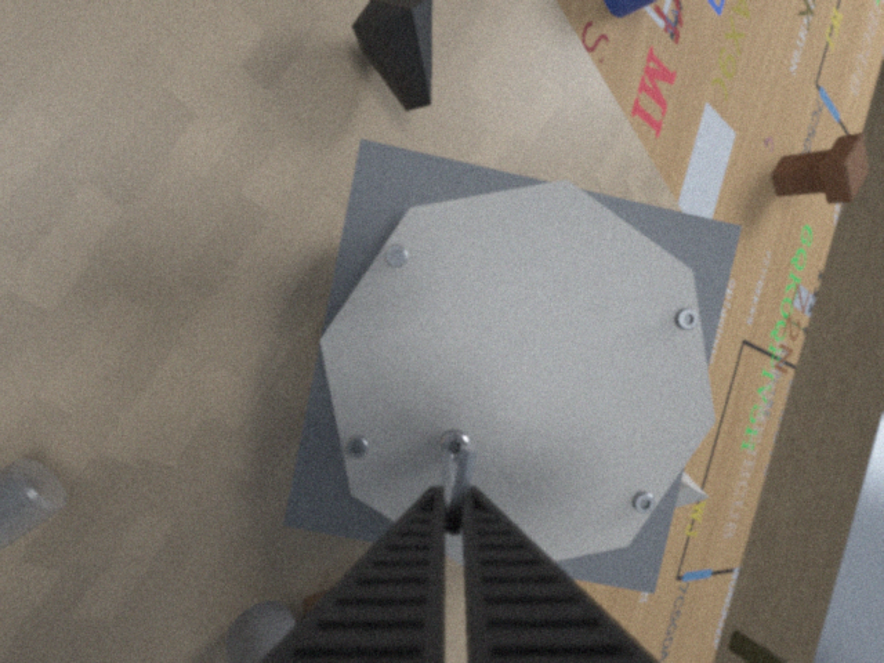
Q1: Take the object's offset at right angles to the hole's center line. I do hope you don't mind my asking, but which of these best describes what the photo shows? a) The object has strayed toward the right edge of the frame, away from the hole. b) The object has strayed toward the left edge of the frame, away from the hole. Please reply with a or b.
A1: b
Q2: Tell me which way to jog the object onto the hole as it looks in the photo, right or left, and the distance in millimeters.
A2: Right, 2.5 millimeters
